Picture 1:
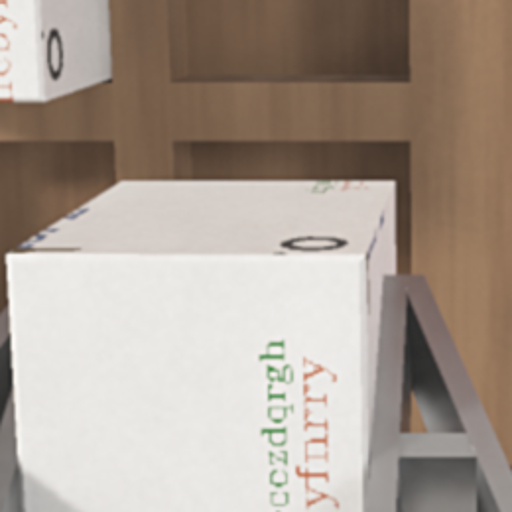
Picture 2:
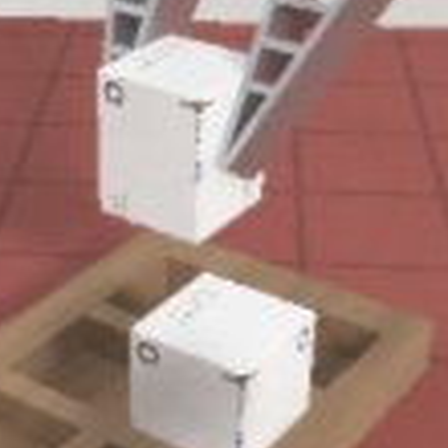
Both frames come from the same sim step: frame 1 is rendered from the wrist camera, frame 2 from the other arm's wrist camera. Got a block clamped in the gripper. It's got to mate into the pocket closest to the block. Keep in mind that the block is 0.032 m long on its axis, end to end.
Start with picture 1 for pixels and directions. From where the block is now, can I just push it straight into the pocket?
Yes. It's lined up and straight, so guide it straight in.
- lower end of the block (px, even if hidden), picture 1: [262, 312]
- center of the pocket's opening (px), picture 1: [294, 257]
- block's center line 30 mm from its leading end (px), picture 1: [196, 419]
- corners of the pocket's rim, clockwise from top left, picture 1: [172, 140], [410, 140], [412, 370], [180, 370]
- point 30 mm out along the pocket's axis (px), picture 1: [249, 331]
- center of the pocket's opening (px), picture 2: [180, 295]
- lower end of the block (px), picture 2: [181, 205]
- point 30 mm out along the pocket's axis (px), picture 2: [181, 174]
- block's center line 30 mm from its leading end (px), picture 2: [184, 72]
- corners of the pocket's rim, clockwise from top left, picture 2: [100, 301], [166, 255], [257, 288], [194, 339]
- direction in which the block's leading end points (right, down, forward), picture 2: [-0.01, 0.83, 0.56]
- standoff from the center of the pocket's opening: 23 mm
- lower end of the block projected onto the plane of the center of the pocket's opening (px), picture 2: [180, 294]
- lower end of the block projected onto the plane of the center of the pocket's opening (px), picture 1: [294, 258]
